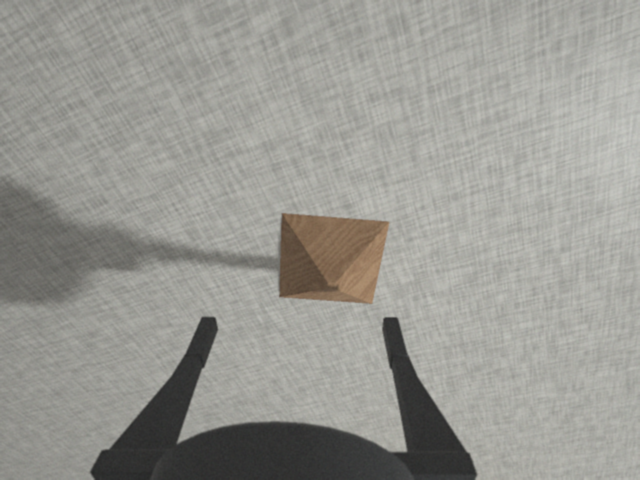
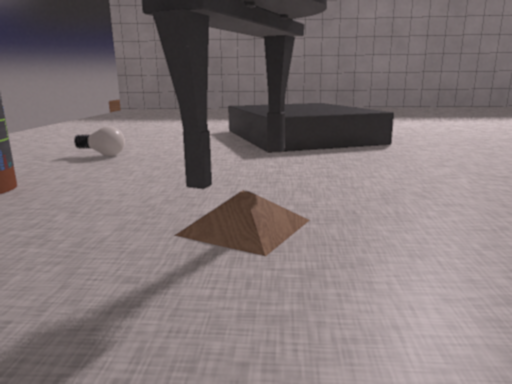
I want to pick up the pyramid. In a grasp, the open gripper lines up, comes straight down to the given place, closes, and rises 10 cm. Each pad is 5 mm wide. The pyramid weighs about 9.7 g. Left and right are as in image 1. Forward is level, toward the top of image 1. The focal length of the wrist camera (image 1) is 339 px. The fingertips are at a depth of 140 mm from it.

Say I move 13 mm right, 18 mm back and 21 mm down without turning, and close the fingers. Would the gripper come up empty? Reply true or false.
true

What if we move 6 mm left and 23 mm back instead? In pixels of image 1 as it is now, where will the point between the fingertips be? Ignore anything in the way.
(288, 361)

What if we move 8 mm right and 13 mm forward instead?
(319, 298)

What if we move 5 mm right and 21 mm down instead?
(313, 290)

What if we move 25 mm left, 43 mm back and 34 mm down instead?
(261, 335)

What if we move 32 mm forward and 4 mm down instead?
(297, 253)

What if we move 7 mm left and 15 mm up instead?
(279, 351)
